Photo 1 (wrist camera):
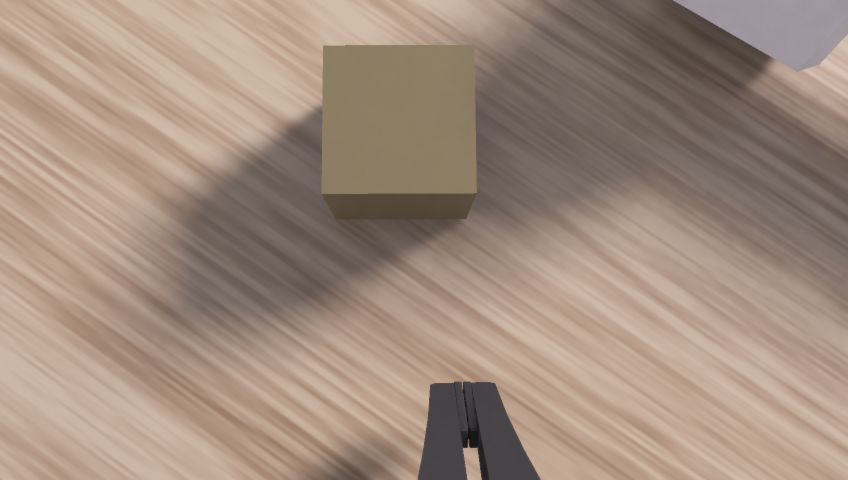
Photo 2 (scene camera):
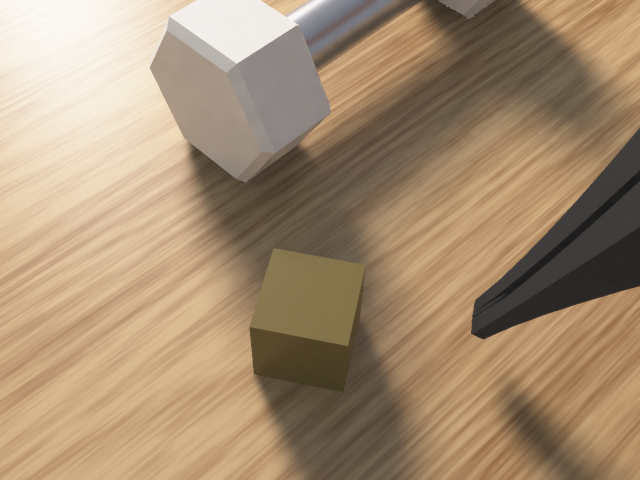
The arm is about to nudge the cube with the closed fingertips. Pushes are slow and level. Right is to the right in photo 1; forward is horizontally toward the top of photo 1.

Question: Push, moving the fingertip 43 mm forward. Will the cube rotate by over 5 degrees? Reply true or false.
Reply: true
